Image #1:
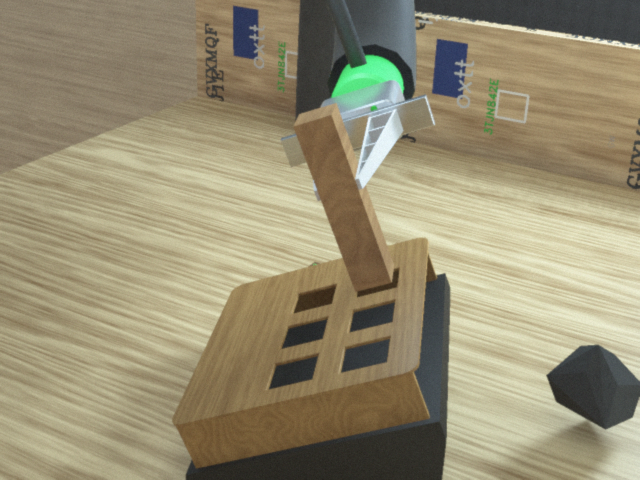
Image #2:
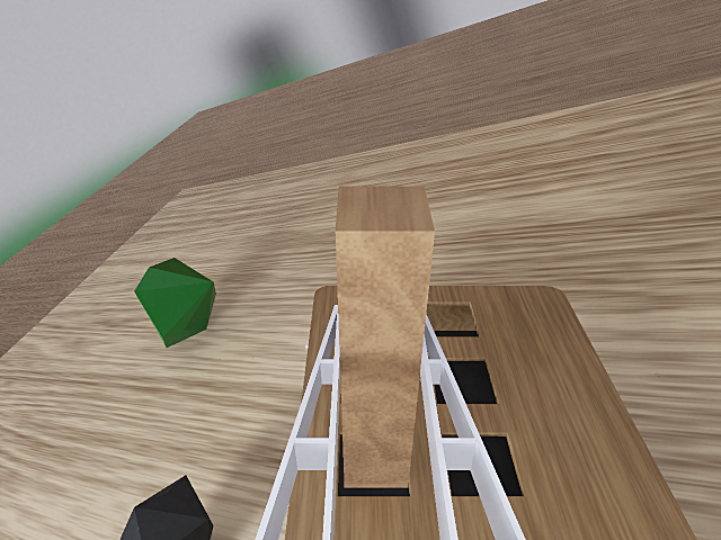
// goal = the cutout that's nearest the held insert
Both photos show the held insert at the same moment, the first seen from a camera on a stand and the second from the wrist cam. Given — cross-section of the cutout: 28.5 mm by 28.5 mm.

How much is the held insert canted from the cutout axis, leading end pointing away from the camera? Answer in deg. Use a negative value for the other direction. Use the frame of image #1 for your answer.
0

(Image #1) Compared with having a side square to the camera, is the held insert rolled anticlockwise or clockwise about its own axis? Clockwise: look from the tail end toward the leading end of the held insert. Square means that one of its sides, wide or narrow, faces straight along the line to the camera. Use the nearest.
Clockwise

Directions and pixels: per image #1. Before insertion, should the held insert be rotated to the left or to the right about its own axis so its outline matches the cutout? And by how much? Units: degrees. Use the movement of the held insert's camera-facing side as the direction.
0 degrees

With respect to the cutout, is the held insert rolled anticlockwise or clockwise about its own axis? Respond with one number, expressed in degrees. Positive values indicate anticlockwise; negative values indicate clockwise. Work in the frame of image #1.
0
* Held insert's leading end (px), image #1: (374, 278)
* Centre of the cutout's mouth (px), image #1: (377, 282)
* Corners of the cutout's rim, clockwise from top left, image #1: (359, 277), (399, 267), (396, 287), (355, 297)
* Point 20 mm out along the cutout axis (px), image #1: (368, 256)
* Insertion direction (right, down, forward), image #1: [0.34, 0.87, 0.36]
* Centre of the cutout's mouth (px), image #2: (373, 462)
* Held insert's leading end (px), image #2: (375, 459)
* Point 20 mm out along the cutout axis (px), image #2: (374, 433)
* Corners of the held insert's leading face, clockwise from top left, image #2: (345, 433), (403, 433), (408, 487), (344, 487)
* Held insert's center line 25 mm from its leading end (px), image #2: (376, 421)
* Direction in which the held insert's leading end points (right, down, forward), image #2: [0.00, 0.81, 0.59]
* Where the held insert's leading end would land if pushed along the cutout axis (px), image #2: (375, 463)
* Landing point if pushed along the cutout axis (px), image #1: (376, 282)

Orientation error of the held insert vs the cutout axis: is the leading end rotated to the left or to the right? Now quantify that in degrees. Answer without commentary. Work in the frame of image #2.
0 degrees
